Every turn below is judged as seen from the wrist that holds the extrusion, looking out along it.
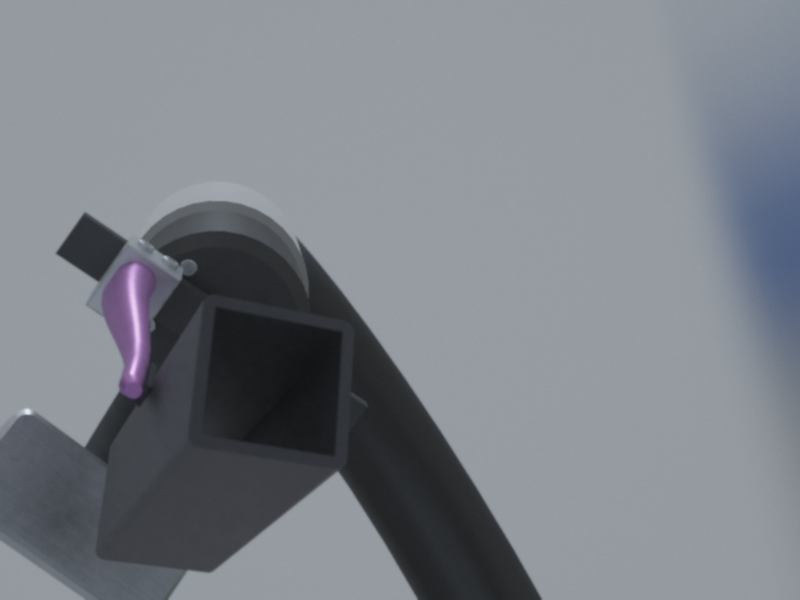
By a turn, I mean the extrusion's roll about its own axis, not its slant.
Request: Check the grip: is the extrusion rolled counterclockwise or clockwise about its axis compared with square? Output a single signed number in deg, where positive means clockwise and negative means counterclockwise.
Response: 22

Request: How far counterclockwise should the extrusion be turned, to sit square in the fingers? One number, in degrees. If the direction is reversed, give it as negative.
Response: 22
